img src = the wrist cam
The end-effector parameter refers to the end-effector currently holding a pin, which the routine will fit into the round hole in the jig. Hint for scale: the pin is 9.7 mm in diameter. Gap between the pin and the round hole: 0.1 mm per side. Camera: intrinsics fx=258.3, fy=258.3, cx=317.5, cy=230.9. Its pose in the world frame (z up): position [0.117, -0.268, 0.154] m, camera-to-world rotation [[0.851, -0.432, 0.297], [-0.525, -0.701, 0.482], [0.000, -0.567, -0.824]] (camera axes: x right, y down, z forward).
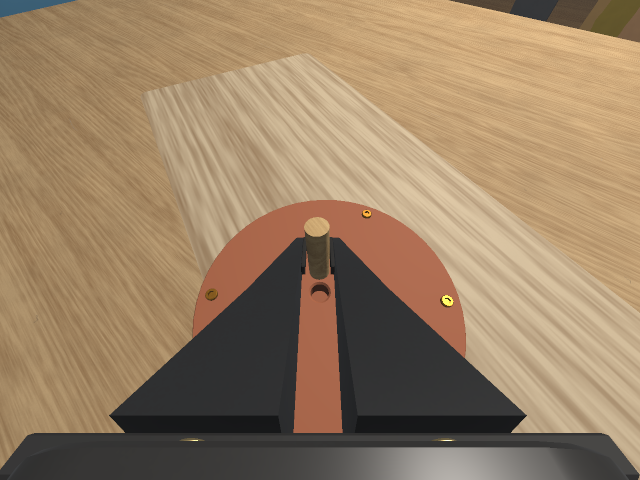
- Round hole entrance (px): (319, 292)
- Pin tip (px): (319, 270)
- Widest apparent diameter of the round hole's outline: 18 px
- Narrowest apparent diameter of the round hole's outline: 18 px
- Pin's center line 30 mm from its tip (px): (317, 231)
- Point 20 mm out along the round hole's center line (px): (319, 276)
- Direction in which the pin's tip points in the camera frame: [0.03, 0.62, 0.78]
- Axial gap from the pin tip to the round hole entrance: 19 mm
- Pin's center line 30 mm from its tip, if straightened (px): (319, 236)
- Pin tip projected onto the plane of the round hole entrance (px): (319, 286)
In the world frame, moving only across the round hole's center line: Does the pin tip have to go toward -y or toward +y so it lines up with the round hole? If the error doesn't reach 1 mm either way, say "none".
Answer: -y
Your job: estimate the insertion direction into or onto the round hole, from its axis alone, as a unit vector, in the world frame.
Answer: [0.00, 0.00, -1.00]
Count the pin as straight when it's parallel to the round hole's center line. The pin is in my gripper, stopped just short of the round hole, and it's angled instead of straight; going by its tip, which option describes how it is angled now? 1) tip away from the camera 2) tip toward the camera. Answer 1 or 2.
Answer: 2
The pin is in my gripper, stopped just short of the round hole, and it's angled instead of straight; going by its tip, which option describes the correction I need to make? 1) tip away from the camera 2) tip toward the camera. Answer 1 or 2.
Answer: 1
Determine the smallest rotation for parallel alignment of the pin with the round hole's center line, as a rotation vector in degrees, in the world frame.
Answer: [5, -1, 0]
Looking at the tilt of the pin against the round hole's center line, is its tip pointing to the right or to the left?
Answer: Right
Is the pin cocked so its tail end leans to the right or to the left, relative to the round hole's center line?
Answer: Left
